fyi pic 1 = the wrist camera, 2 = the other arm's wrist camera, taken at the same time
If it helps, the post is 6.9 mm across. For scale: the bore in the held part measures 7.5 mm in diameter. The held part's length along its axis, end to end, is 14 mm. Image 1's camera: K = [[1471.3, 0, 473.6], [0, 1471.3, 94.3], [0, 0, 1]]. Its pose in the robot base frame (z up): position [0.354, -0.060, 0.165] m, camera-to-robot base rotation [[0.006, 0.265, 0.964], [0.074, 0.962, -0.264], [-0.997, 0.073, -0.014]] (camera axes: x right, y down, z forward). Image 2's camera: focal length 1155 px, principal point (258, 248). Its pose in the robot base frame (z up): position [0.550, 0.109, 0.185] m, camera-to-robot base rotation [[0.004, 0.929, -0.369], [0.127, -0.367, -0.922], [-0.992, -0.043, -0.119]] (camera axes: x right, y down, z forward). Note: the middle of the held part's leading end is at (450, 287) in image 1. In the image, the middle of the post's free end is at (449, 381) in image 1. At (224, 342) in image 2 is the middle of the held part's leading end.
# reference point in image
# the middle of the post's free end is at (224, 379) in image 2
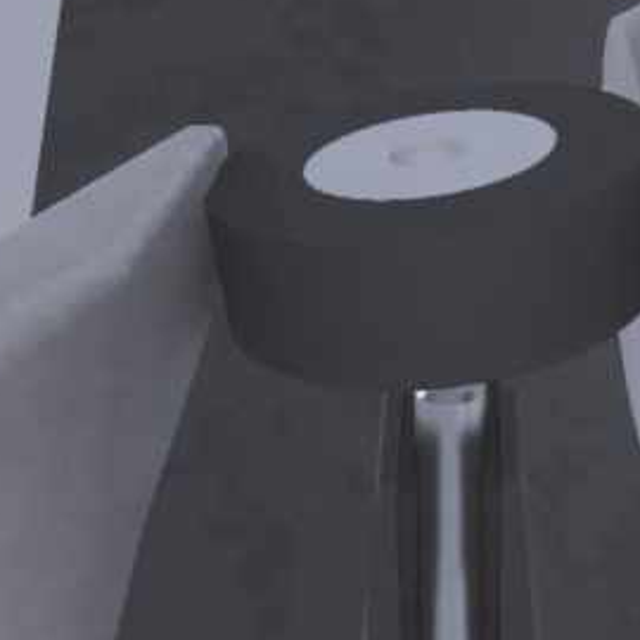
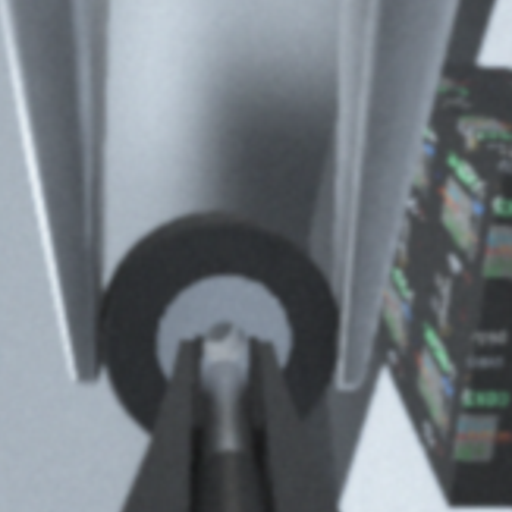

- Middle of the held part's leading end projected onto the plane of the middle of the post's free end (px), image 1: (450, 396)
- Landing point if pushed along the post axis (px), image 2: (225, 361)
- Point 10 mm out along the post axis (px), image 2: (223, 361)
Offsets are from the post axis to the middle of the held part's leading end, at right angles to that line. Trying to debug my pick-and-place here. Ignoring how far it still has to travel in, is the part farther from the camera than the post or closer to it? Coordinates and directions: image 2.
Closer
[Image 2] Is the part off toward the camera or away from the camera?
toward the camera
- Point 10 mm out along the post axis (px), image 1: (449, 287)
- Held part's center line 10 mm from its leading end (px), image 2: (216, 328)
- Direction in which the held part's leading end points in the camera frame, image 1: [0.13, 0.95, 0.29]
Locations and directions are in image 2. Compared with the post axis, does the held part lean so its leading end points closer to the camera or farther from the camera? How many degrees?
1 degree farther
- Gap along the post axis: 11 mm
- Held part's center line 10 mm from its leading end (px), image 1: (435, 187)
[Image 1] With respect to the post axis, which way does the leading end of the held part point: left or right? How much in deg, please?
8 degrees right
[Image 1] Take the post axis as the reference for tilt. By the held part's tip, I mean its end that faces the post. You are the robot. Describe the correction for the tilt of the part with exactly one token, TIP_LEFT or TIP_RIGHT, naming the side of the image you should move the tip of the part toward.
TIP_LEFT
